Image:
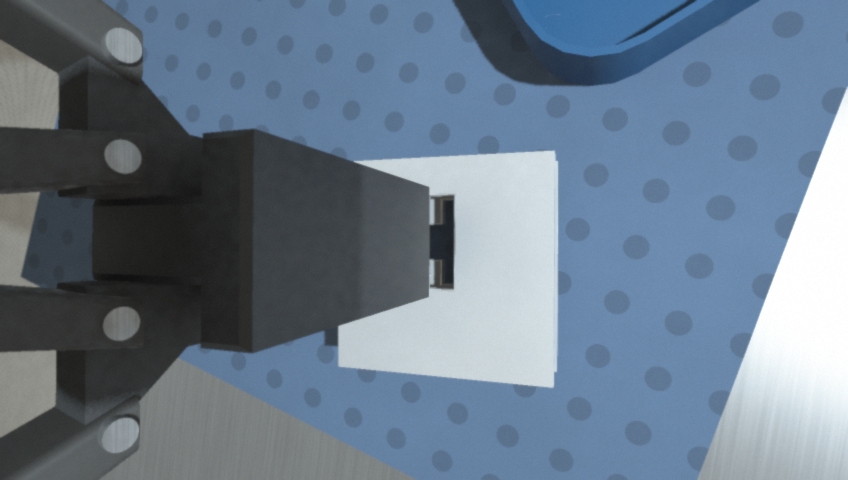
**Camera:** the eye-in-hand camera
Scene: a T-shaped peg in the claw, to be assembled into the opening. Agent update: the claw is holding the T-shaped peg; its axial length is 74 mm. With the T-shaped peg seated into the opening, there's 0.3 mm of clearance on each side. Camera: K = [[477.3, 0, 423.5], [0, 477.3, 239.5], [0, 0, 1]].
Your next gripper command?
It's lined up and straight, so push it straight in.

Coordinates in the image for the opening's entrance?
(408, 241)

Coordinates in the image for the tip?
(381, 241)

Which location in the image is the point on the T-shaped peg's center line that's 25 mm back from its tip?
(336, 241)

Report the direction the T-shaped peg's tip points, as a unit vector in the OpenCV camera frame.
[0.34, 0.01, 0.94]

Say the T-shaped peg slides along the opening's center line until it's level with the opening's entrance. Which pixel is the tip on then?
(408, 241)
